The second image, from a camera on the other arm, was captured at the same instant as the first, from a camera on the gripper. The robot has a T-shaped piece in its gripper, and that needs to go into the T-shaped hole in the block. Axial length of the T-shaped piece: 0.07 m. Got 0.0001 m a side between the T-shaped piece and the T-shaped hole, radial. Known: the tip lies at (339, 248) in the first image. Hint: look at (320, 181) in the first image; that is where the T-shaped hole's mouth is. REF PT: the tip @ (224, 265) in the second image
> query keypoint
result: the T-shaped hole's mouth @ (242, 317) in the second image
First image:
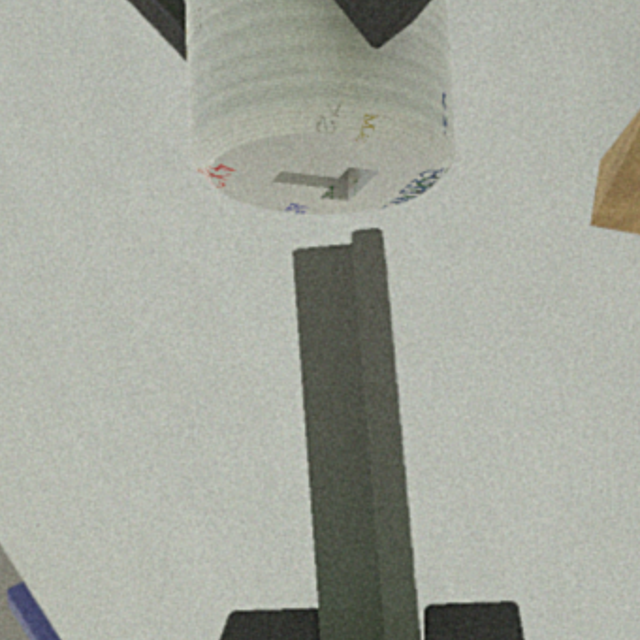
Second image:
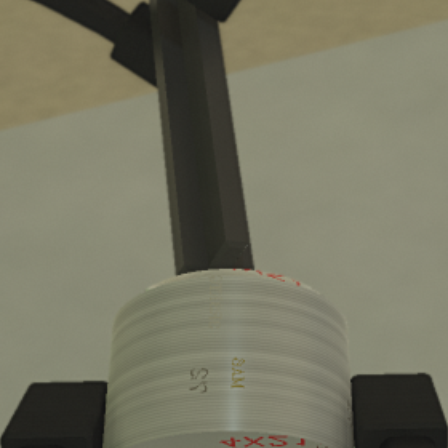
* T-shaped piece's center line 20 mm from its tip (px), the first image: (352, 408)
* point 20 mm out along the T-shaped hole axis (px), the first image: (326, 342)
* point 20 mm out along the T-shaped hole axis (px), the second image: (243, 196)
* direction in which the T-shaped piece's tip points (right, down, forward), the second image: [0.15, 0.84, -0.53]
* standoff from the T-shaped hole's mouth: 9.0 mm
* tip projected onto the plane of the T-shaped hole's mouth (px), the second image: (223, 322)
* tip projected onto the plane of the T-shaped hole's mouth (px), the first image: (336, 175)

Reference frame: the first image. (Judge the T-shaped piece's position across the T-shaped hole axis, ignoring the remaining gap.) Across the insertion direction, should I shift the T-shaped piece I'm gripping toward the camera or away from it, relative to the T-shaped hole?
I should shift it away from the camera.

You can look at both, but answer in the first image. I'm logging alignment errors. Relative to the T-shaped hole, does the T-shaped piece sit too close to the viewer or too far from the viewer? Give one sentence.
It sits too close to the viewer.

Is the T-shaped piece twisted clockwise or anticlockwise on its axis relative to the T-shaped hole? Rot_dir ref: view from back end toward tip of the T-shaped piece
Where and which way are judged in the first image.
anticlockwise

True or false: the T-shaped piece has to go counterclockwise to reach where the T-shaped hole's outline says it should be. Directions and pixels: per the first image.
False.

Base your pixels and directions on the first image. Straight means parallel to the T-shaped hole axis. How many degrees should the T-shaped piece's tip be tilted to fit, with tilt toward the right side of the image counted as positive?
2°

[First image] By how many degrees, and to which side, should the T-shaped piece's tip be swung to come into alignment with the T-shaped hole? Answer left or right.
2 degrees, right

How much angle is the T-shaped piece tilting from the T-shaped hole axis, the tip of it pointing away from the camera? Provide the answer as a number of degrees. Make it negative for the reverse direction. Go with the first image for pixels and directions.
7

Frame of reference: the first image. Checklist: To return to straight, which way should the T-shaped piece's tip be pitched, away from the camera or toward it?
The tip should be pitched 7° toward the camera.

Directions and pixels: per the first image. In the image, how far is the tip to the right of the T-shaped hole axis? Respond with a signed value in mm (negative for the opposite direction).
2.0
